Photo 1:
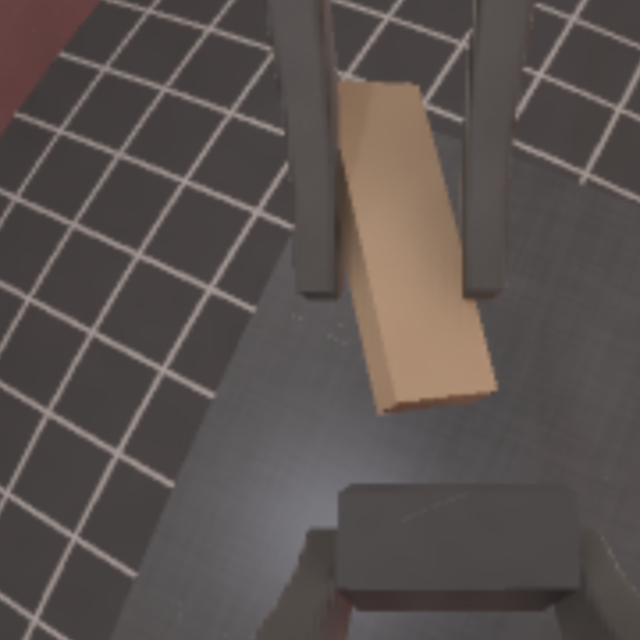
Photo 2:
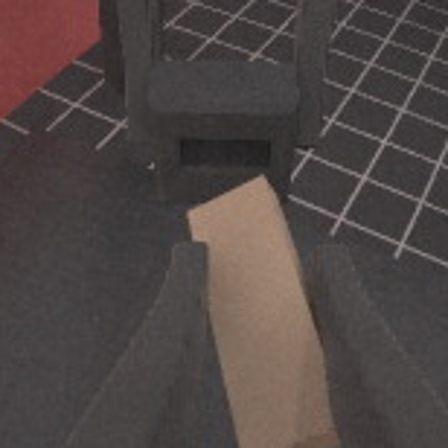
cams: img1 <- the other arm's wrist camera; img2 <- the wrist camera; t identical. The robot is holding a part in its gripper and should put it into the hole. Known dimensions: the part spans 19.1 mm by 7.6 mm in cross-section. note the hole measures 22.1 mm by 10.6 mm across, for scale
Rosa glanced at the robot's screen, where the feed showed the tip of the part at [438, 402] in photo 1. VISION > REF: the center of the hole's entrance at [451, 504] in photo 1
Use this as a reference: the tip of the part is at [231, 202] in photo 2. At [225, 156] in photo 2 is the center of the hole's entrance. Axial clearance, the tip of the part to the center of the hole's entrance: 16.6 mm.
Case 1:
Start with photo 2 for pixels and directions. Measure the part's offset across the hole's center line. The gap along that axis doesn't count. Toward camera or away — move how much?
3.8 mm away from the camera.
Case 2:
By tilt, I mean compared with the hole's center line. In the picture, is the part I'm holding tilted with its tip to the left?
Yes
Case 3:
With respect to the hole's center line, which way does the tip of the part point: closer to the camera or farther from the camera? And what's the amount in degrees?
9° farther
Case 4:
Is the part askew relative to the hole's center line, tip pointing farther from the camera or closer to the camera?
Farther
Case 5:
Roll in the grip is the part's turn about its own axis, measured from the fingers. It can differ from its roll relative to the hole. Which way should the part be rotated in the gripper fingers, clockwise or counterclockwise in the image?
Clockwise
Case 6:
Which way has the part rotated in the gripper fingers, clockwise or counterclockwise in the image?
Counterclockwise
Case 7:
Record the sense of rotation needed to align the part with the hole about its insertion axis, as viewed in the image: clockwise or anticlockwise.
clockwise
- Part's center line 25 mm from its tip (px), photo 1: [406, 264]
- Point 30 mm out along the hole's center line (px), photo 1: [449, 338]
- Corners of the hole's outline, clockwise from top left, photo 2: [178, 141], [271, 143], [268, 171], [181, 169]
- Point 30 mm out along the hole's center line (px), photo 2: [220, 261]
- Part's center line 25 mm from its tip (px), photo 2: [256, 288]
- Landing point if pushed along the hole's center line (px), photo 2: [233, 147]
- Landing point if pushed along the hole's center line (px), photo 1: [438, 500]
